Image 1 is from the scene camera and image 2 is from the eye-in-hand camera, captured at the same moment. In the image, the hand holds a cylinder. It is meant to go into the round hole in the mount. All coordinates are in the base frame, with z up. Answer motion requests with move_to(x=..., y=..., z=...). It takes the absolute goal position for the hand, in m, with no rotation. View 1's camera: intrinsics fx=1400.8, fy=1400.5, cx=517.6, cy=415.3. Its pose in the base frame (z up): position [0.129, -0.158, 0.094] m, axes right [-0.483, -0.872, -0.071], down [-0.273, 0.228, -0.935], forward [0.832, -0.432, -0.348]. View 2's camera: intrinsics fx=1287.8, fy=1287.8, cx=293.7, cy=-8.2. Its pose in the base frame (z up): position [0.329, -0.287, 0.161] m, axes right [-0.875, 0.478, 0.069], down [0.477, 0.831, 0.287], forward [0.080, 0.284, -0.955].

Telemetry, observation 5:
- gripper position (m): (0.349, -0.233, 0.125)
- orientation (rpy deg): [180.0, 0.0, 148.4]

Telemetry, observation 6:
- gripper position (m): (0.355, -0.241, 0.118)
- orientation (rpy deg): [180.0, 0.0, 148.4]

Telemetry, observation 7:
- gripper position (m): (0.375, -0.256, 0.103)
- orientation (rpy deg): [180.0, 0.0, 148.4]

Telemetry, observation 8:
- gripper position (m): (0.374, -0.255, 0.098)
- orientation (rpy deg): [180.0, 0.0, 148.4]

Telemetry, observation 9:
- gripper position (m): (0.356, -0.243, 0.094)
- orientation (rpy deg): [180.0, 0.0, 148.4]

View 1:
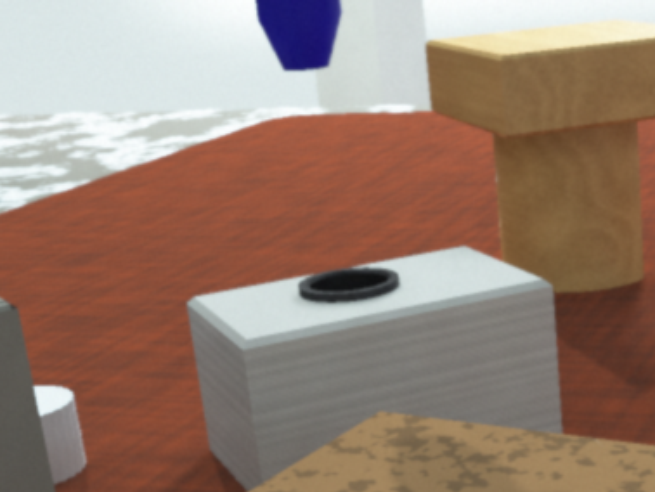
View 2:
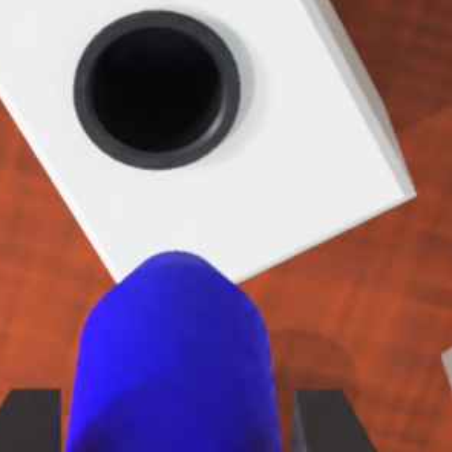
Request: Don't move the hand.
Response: move_to(x=0.356, y=-0.243, z=0.094)
